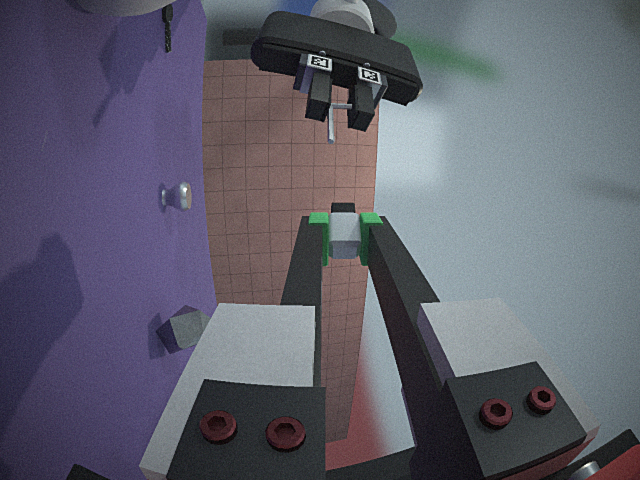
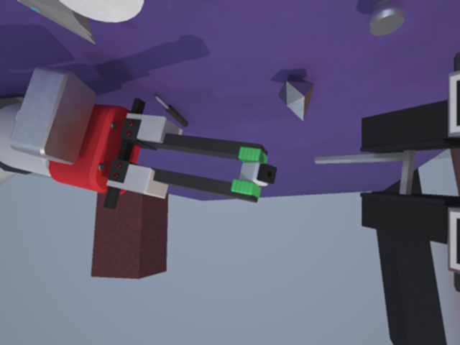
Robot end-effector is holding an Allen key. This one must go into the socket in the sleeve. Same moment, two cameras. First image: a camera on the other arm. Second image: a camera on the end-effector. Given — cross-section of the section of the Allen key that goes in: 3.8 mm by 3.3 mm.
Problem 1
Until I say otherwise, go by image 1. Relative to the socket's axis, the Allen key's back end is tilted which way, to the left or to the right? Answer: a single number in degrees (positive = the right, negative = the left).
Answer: 0.0
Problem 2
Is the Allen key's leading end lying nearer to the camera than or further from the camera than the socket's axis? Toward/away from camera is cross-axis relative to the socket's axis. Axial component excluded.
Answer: nearer
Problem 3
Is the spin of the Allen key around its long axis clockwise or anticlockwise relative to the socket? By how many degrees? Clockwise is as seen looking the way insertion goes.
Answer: Hard to tell from this view: probably between 33.0 degrees clockwise and 12.0 degrees anticlockwise. I'd look again from closer, or from another side.
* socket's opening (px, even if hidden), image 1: (342, 209)
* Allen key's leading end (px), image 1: (331, 141)
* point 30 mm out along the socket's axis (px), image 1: (340, 167)
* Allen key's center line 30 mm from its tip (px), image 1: (330, 114)
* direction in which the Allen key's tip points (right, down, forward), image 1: [0.00, 0.82, -0.57]
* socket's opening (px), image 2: (269, 173)
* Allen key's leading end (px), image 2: (316, 159)
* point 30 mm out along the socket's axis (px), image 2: (307, 174)
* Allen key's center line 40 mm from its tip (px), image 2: (406, 155)
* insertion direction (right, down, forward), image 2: [-0.55, 0.00, 0.84]
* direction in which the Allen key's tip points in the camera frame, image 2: [-0.55, 0.00, 0.84]
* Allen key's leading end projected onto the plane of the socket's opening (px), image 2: (260, 162)
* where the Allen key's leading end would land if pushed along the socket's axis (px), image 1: (332, 197)
